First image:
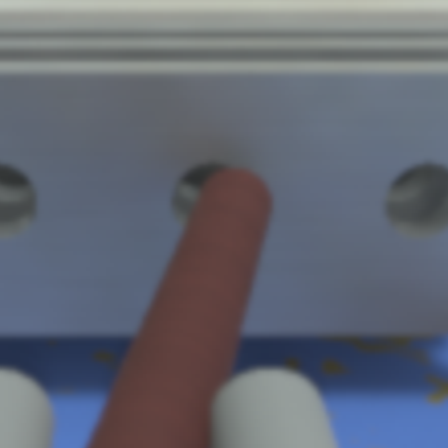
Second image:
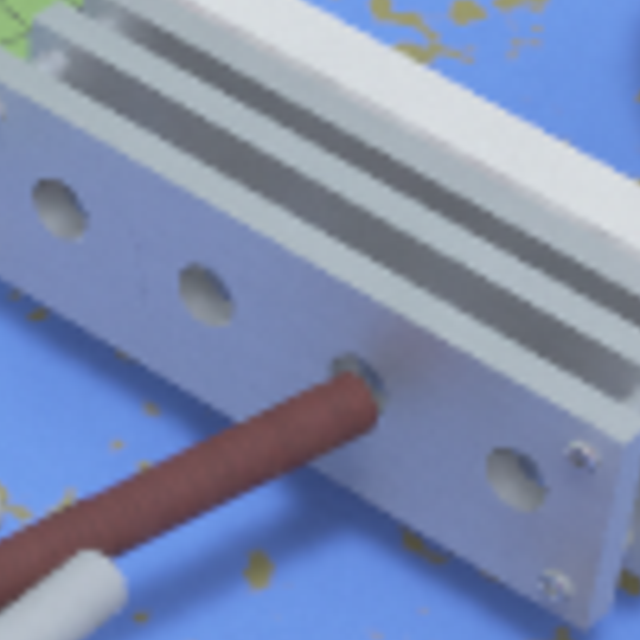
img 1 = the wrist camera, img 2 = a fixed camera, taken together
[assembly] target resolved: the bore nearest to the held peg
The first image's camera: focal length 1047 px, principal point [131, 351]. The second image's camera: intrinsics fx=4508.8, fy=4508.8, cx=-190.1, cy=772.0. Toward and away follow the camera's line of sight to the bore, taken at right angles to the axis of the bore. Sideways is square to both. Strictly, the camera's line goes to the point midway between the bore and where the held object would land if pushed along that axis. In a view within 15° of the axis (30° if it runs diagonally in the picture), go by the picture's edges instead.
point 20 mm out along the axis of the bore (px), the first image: [223, 261]
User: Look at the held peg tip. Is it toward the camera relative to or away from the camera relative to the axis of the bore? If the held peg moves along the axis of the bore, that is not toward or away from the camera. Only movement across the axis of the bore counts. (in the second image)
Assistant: toward
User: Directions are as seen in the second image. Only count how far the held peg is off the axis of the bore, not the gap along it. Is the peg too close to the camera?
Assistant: Yes.
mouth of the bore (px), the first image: [211, 201]
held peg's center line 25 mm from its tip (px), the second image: [217, 470]
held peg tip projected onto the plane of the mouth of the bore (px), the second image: [374, 388]
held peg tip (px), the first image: [235, 204]
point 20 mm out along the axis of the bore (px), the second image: [269, 454]
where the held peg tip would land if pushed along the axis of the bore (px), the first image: [232, 193]
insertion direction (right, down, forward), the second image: [0.68, -0.52, 0.52]
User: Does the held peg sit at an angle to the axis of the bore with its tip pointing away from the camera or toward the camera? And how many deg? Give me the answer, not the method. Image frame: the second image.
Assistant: 6° toward
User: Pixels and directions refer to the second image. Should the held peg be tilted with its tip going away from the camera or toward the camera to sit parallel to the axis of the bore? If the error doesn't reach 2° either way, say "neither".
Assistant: away
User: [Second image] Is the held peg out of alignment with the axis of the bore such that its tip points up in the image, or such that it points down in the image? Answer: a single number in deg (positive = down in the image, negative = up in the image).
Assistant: 10
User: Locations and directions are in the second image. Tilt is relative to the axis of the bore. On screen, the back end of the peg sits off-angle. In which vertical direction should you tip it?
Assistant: Down
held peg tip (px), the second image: [355, 402]
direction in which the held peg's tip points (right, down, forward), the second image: [0.81, -0.41, 0.42]
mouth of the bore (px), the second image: [357, 385]
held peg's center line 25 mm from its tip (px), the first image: [207, 283]
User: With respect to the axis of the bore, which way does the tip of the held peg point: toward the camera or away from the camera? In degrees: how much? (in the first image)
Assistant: 3° away
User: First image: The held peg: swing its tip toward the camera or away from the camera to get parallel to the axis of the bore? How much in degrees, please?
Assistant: 3° toward
